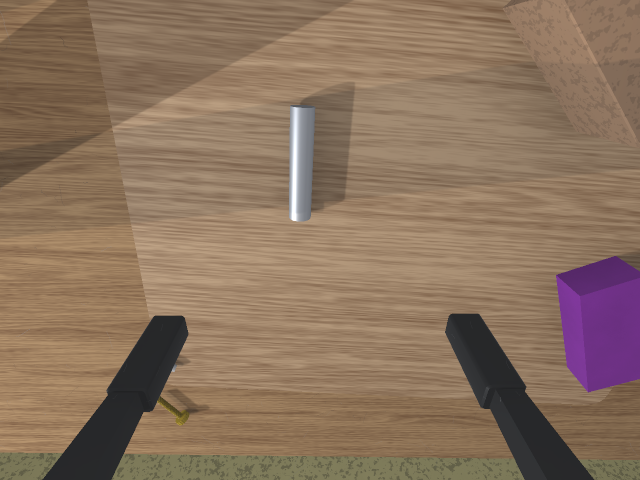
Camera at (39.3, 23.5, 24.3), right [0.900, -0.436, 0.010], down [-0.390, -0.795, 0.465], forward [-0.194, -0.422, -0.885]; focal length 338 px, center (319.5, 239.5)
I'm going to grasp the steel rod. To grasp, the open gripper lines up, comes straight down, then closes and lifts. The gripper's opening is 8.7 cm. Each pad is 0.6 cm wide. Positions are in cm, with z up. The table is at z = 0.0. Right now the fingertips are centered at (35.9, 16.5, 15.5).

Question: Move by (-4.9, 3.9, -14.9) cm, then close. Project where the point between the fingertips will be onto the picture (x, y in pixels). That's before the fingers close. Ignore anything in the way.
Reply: (230, 165)

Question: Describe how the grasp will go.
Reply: A finger hits the steel rod on the way in.
